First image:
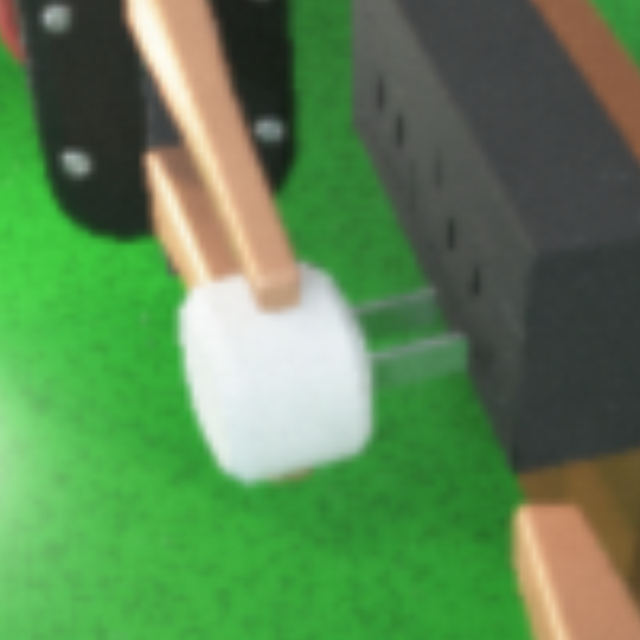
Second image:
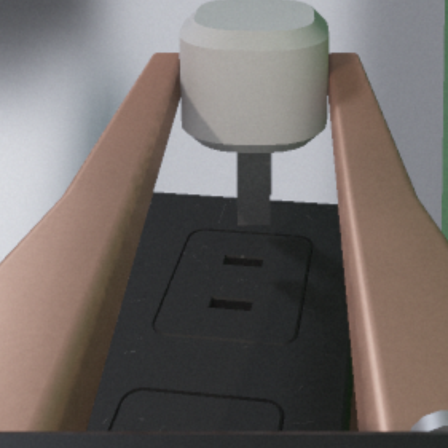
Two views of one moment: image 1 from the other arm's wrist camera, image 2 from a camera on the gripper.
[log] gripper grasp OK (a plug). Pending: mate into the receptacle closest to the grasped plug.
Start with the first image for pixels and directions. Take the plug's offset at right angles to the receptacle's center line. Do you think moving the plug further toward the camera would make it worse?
Yes
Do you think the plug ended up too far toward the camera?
Yes
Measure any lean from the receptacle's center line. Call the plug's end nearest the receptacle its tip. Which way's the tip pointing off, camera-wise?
Away from the camera.
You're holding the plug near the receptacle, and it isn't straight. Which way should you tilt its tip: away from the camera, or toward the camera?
toward
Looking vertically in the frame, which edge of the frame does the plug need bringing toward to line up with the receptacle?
The top edge
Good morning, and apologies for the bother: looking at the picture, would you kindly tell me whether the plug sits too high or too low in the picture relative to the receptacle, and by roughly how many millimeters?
Too low, by 10.3 mm
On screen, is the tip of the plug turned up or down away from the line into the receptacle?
up
